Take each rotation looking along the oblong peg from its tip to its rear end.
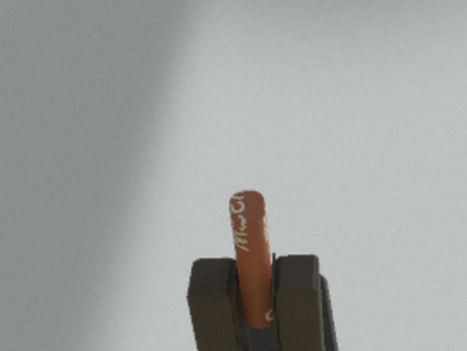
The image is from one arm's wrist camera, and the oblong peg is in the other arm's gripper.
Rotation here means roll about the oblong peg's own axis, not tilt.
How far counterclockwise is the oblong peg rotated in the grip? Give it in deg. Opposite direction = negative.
5
